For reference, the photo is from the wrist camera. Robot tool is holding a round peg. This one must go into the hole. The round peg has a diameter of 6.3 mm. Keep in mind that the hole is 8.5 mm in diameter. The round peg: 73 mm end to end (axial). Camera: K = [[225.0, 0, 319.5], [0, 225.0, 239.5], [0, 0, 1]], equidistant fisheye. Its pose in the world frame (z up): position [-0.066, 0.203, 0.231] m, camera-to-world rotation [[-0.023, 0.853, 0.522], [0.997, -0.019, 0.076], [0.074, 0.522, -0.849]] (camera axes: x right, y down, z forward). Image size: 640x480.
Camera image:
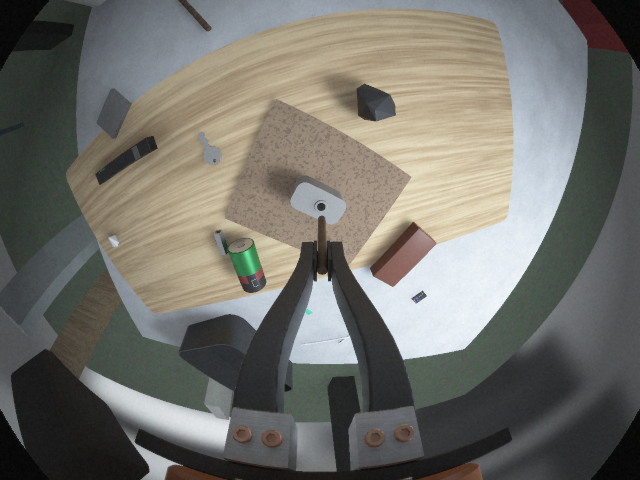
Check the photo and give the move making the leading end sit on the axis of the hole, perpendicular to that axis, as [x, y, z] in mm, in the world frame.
[1.6, 1.9, 0.0]
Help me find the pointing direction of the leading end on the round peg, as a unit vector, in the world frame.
[0.05, 0.08, -1.00]
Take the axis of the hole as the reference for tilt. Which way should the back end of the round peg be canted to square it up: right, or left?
It should be canted right.
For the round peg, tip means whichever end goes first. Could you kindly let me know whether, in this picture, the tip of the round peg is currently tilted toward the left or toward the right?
The tip is tilted toward the right.
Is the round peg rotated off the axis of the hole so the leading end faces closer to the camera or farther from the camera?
Farther
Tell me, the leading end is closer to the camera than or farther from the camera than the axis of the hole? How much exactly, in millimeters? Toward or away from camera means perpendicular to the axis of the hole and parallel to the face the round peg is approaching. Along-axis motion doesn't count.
1.9 mm closer
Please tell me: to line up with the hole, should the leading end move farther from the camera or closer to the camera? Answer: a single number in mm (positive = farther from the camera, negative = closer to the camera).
+1.9
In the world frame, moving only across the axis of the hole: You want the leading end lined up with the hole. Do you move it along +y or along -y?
+y
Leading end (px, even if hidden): (321, 218)
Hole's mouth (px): (321, 206)
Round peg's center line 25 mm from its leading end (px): (322, 232)
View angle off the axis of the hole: 24 deg
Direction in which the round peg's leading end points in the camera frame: [0.00, -0.48, 0.88]
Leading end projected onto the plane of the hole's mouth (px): (319, 205)
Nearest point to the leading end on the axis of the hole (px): (324, 220)
